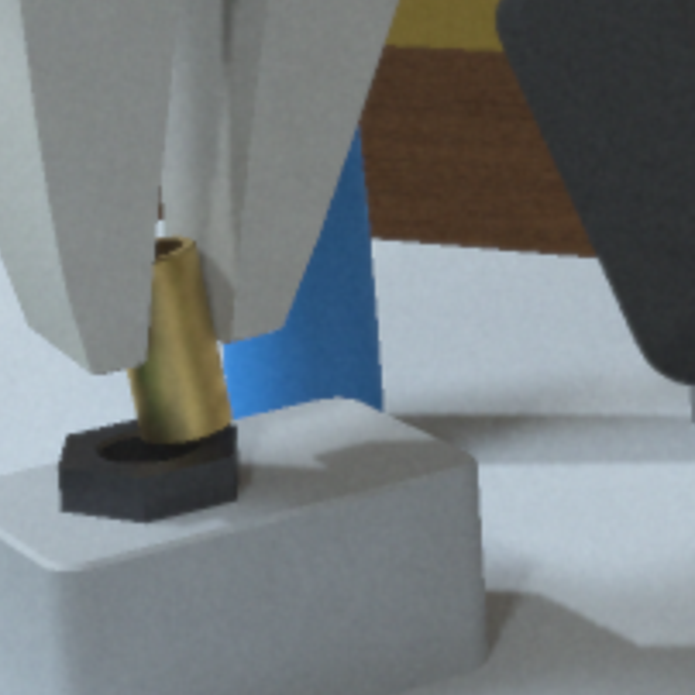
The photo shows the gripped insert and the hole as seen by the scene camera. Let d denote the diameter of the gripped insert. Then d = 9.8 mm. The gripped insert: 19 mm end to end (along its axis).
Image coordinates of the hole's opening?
(148,445)
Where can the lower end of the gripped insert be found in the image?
(186,426)
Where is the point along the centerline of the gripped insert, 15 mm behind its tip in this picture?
(157,289)
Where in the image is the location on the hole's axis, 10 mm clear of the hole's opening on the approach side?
(141,352)
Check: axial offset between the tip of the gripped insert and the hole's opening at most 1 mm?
yes
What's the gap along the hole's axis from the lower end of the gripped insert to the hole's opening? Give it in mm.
1 mm
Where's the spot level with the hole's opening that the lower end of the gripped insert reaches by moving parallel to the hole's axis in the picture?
(187,433)
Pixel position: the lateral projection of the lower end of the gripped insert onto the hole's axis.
(147,438)
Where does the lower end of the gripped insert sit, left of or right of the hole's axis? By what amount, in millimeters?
right, 4 mm
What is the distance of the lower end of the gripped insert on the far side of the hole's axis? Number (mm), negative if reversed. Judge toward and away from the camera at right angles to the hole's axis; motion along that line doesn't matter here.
+3
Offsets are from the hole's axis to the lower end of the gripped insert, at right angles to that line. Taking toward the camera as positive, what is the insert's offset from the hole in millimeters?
-3 mm
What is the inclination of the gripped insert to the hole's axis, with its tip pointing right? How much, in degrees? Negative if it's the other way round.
+8
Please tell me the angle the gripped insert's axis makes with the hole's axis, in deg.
8°
